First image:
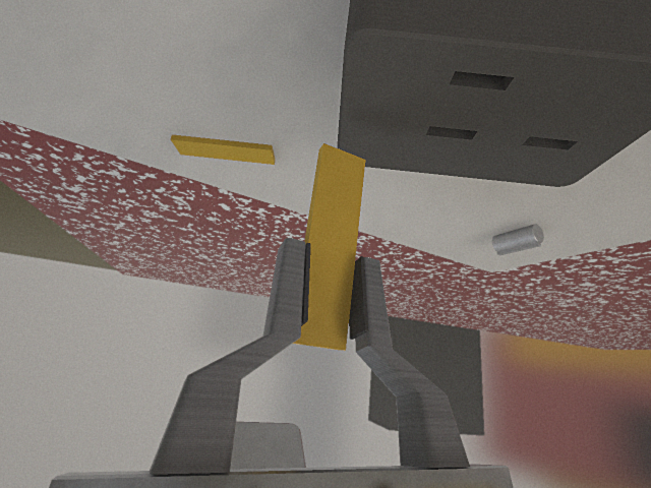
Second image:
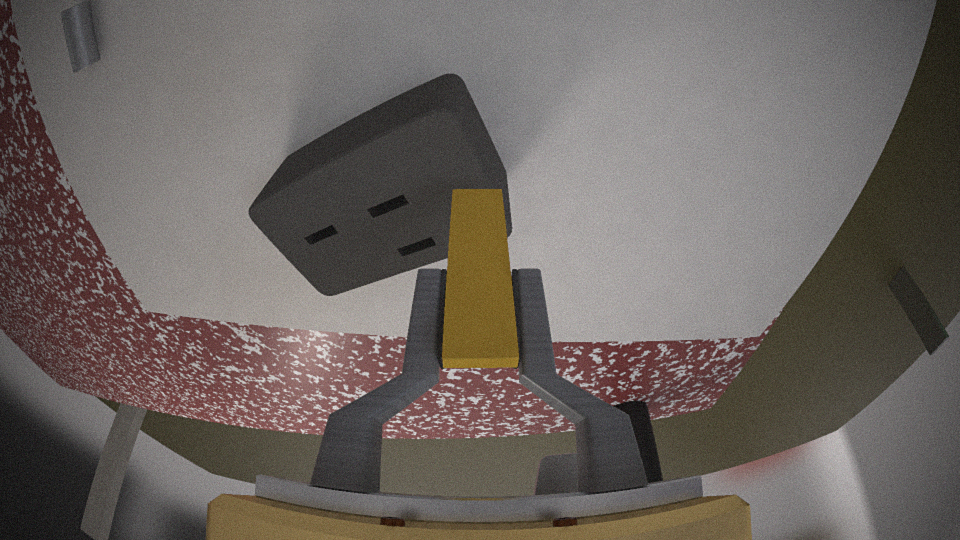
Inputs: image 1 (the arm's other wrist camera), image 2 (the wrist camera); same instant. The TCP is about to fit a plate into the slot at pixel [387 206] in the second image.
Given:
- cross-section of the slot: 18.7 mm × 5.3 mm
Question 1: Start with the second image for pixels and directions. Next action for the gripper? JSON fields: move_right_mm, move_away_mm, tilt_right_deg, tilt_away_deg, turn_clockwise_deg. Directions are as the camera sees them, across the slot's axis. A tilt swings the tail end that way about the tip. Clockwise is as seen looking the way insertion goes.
{"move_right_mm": -34.1, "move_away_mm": 24.6, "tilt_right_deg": -1, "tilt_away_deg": 1, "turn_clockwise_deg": -23}
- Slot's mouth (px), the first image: [451, 133]
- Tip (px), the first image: [342, 154]
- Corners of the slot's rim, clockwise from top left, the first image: [429, 126], [477, 131], [471, 139], [425, 135]
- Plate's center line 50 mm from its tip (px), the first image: [326, 280]
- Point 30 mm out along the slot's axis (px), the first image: [452, 200]
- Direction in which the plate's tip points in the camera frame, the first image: [0.12, -0.94, 0.32]
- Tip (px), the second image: [477, 193]
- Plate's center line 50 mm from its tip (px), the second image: [479, 296]
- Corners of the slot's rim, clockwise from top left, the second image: [366, 209], [403, 194], [409, 203], [373, 218]
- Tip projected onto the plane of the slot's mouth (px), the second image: [477, 172]
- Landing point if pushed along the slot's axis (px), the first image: [346, 121]

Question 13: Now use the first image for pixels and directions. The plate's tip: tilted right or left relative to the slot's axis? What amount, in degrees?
Right, 1.1°

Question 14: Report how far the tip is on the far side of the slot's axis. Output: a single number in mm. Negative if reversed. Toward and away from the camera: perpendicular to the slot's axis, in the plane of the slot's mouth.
-8
